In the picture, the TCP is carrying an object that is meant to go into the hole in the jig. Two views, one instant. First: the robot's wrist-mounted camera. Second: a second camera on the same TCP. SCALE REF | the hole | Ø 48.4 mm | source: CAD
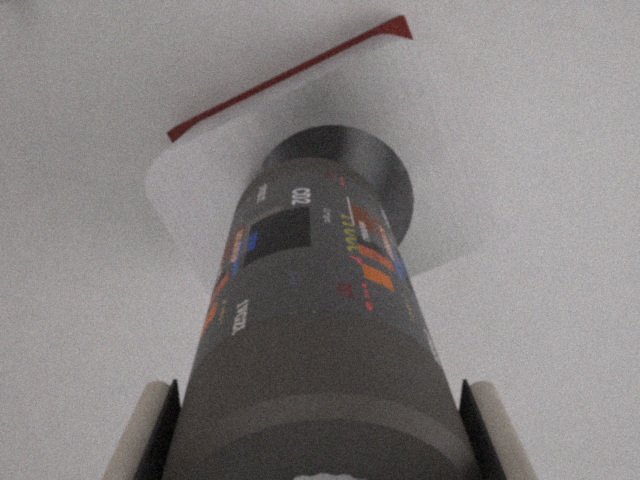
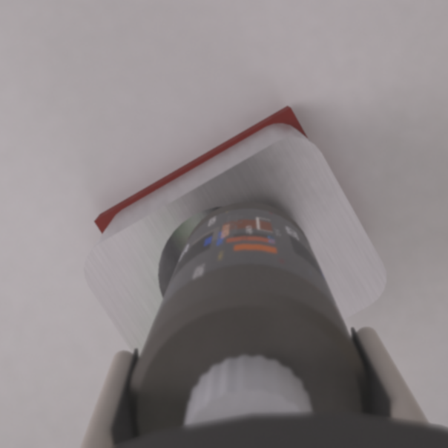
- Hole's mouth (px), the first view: (332, 206)
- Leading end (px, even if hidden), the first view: (309, 227)
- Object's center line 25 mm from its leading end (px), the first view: (311, 271)
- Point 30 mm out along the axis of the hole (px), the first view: (334, 248)
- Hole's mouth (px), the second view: (228, 274)
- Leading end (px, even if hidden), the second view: (247, 265)
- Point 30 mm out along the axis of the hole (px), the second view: (230, 310)
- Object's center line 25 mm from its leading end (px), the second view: (247, 289)
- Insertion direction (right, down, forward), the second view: [-0.04, -0.16, 0.99]
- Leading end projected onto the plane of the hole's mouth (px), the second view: (246, 260)
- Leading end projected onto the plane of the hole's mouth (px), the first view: (309, 221)

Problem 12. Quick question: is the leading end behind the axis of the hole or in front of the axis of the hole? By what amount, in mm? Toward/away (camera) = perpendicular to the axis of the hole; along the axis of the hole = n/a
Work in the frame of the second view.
5 mm in front

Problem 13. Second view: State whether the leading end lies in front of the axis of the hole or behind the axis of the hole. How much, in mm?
5 mm in front

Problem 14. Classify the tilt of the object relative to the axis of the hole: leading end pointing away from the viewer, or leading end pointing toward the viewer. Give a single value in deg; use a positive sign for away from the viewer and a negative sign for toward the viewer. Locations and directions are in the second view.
3

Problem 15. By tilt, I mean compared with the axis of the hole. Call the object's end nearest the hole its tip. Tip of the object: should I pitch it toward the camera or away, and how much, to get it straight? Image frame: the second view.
Toward, 3°

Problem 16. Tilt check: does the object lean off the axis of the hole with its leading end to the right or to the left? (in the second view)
Right

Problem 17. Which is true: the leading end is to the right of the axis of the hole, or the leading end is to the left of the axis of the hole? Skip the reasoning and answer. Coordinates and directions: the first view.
Left

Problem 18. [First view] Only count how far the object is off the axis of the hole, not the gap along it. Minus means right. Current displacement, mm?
7 mm

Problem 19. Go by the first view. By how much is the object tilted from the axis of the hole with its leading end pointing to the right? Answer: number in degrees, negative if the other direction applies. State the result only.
-2

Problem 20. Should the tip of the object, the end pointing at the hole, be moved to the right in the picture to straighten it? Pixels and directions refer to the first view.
Yes
